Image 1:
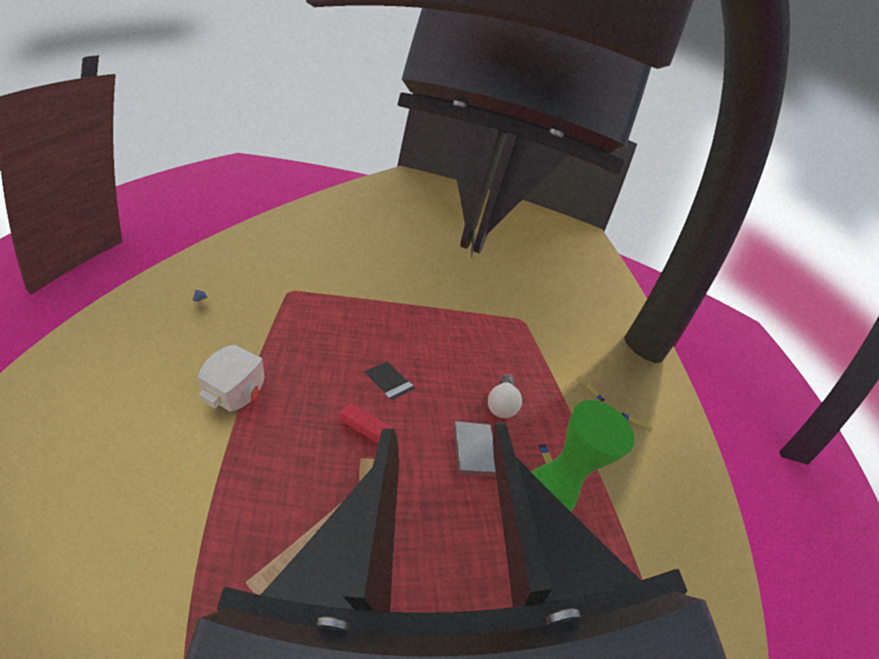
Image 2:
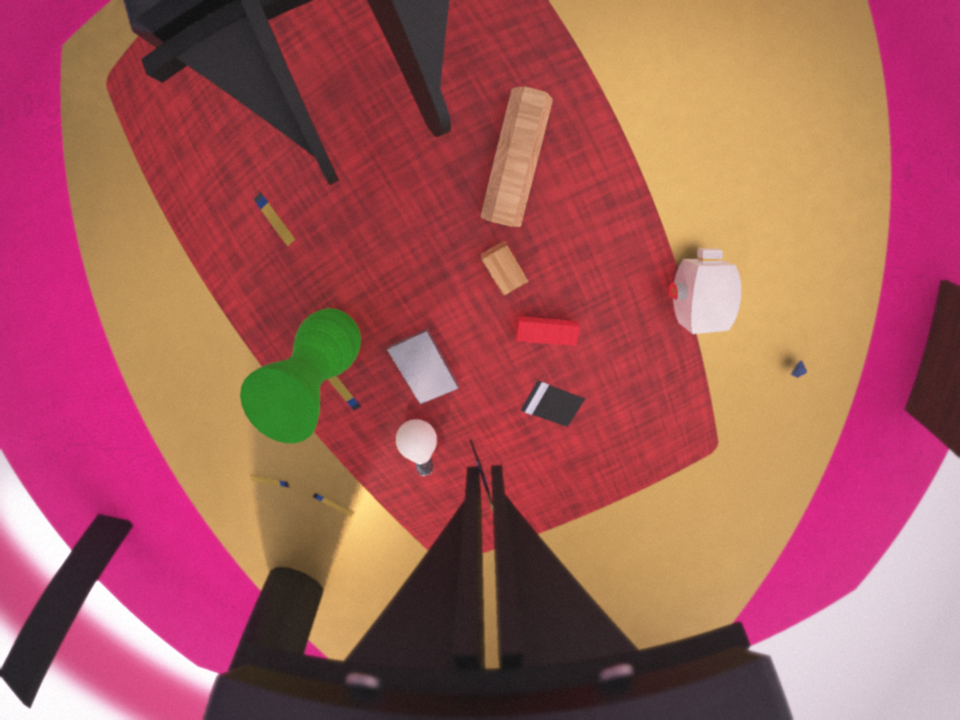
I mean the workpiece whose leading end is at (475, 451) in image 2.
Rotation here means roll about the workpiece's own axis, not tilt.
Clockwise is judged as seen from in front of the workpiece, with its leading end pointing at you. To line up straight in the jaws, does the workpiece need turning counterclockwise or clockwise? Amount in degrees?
15° clockwise
